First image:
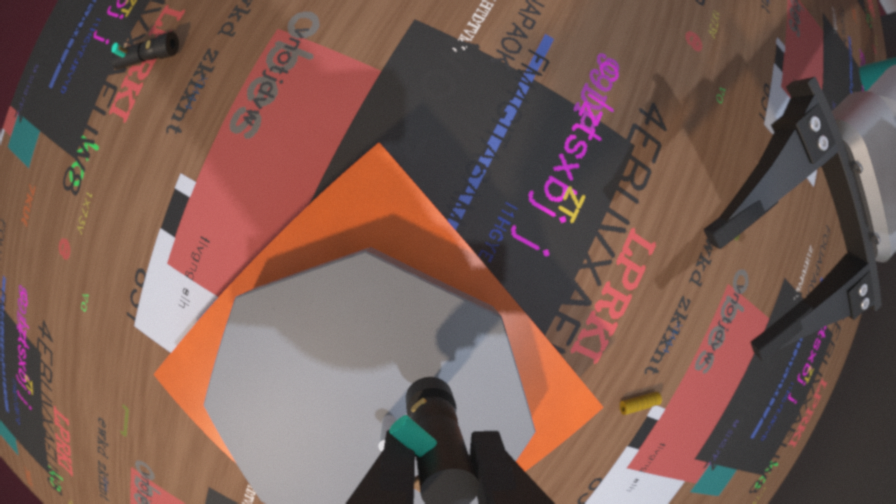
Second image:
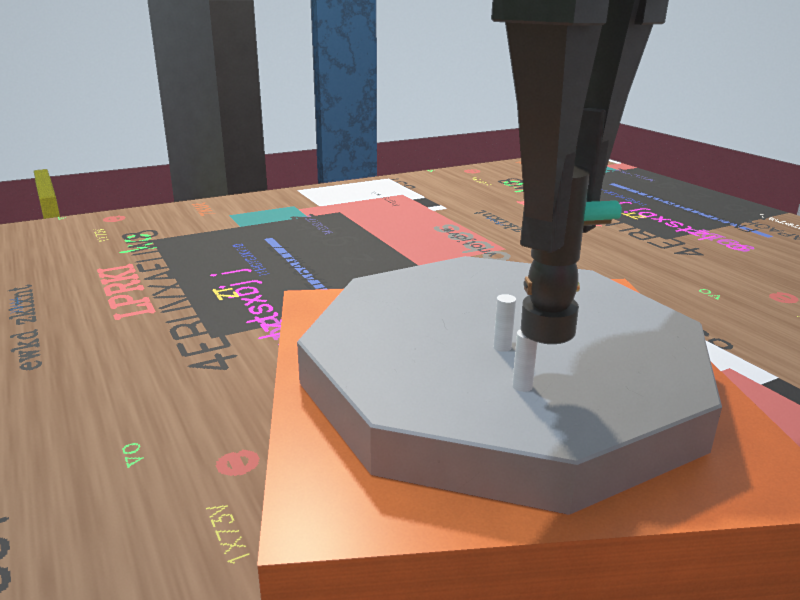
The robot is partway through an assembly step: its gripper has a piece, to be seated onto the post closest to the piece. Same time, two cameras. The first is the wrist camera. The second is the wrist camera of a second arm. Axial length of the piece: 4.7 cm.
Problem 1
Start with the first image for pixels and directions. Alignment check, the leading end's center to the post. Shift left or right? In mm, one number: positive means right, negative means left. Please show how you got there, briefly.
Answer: Leading end at (429, 397), post at (438, 408)
Gap along the axis ≈ 0.9 mm
Pushed straight on, it lands at (428, 396)
Its miss has a component of 8.2 px left
Scale that way ≈ 3.03 px/mm
Offset = 8.2 / 3.03 = 2.7 mm
Answer: 2.7

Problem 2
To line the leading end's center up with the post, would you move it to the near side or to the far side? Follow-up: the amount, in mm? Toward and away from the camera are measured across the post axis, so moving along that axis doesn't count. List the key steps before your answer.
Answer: The first image: leading end at (429, 397), post at (438, 408)
The second image: leading end at (547, 331), post at (527, 333)
Let g be the gap along the axis, d the offset away from the first image's camera, and s the offset to the right in the first image
s ≈ -2.7 mm
In the first image it looks -4.0 mm out along the axis: 0.49 g + 0.87 d + 0.02 s = -4.0
In the second image it looks 1.3 mm out along the axis: 0.89 g + 0.13 d - 0.44 s = 1.3
Solving: g = 0.9 mm, d = -5.0 mm
Answer: 5.0 mm to the far side

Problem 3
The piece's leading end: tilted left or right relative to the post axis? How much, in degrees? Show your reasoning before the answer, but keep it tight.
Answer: Leading end at (429, 397)
30 mm back along its center line: (440, 449)
If it were straight, that would be at (434, 449)
The difference has a component of 5.8 px right
At about 3.94 px/mm, that's 5.8 / 3.94 = 1.5 mm
Its back end leans asin(1.5 / 30) = 3° that way, so its leading end points left
Answer: 3° left

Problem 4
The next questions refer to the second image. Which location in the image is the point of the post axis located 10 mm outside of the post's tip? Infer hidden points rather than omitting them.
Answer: (530, 301)

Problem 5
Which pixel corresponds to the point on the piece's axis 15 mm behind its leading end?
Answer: (552, 283)

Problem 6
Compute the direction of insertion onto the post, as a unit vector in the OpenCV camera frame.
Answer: [-0.01, 0.91, 0.42]

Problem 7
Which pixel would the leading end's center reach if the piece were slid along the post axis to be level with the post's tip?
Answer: (547, 333)

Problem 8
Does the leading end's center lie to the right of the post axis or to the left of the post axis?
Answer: Right

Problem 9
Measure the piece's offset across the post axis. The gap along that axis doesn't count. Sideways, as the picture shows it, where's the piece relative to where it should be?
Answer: Too far right
